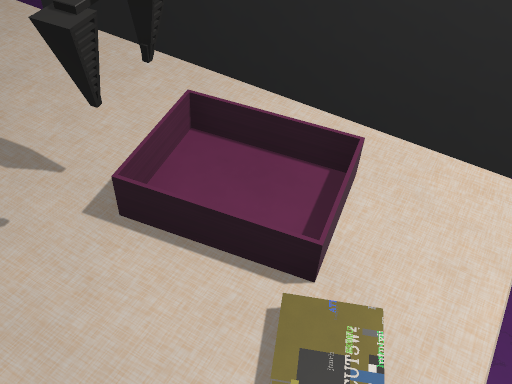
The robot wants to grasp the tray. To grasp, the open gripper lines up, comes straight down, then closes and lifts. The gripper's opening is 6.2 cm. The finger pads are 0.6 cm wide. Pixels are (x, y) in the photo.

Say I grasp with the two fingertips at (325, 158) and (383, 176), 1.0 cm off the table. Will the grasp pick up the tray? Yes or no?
No
